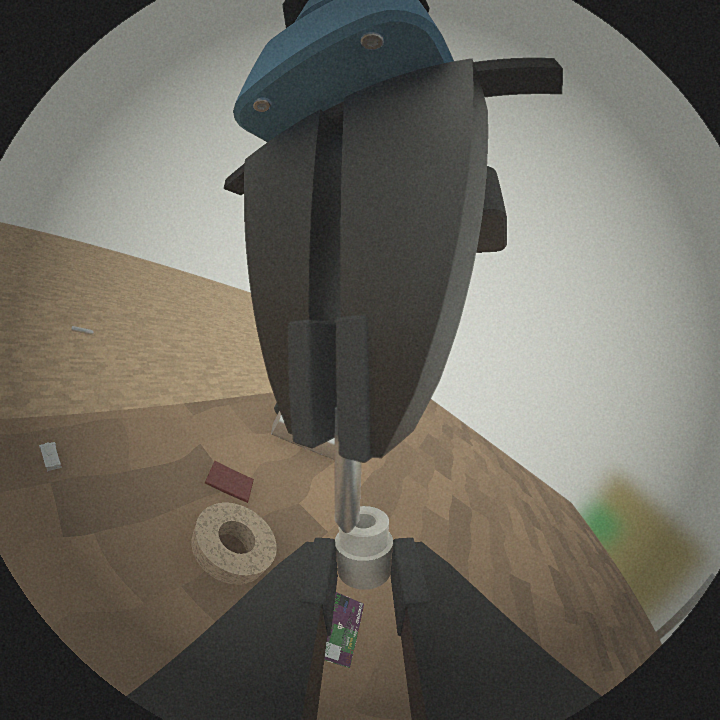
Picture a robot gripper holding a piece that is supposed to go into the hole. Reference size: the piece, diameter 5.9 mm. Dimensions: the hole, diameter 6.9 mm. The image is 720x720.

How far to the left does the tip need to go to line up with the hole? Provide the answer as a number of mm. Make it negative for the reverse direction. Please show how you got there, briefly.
Tip at (346, 530), hole at (363, 519)
Gap along the axis ≈ 4.4 mm
Pushed straight in, it lands at (347, 542)
Its miss has a component of 16.8 px to the left
Scale that way ≈ 3.75 px/mm
Offset = 16.8 / 3.75 = 4.5 mm
=> -4.5

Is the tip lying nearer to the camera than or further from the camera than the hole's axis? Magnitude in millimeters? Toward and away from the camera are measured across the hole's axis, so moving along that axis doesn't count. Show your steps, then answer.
Tip at (346, 530), hole at (363, 519)
Gap along the axis ≈ 4.4 mm
Pushed straight in, it lands at (347, 542)
Its miss has a component of 22.1 px nearer to the camera
Scale that way ≈ 2.32 px/mm
Offset = 22.1 / 2.32 = 9.5 mm
=> Nearer, 9.5 mm

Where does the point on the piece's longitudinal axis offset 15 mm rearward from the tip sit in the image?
(347, 479)

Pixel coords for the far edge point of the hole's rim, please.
(363, 512)

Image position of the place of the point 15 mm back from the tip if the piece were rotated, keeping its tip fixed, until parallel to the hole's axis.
(344, 480)

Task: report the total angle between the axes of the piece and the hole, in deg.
4 deg
